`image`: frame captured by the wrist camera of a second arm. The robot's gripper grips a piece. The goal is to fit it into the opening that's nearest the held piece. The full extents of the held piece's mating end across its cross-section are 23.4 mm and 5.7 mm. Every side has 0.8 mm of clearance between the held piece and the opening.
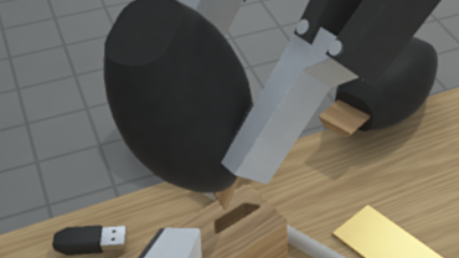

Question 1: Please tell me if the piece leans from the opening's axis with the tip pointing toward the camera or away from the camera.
Away
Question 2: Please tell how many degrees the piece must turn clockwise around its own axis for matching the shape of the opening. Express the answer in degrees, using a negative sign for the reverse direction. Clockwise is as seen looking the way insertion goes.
29.8
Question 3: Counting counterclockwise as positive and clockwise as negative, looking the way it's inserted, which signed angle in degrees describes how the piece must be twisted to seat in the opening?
-29.8°
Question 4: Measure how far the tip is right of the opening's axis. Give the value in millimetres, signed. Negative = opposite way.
0.0
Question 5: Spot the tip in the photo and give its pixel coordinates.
(230, 186)
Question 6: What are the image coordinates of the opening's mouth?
(233, 215)
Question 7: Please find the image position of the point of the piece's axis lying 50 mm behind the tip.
(190, 114)
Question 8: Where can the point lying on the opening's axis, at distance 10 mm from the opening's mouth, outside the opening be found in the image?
(232, 200)
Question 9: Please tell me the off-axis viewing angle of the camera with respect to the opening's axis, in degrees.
41.7°
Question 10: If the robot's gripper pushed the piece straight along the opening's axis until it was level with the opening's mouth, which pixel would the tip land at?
(233, 215)
